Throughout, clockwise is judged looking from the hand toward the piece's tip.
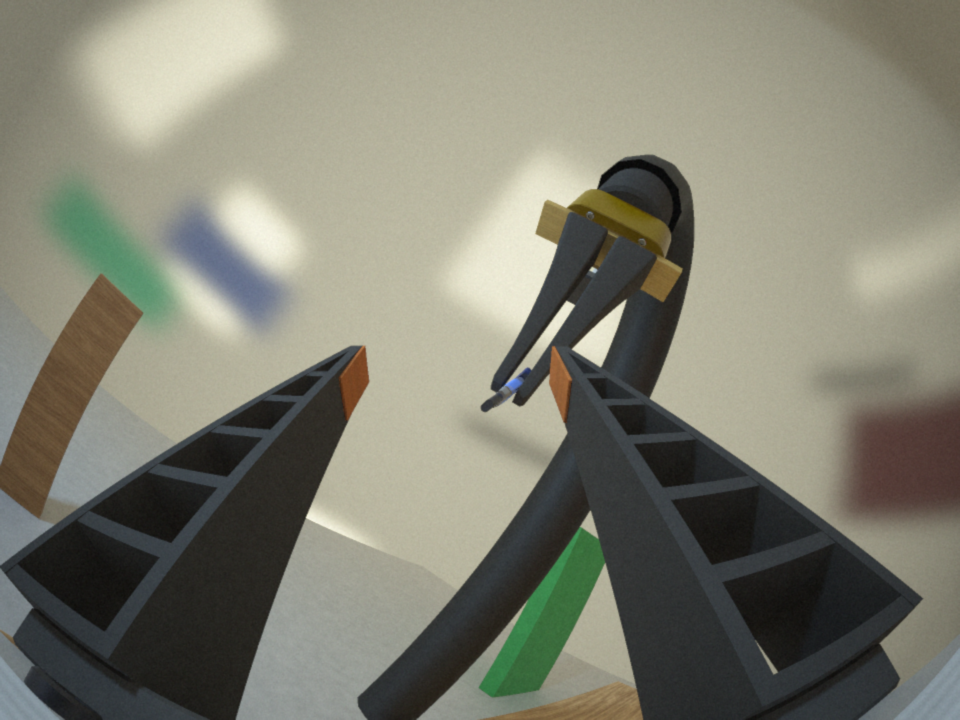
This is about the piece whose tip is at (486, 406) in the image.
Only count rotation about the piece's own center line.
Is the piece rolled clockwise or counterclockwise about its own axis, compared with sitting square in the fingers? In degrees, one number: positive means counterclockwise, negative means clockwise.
18.2
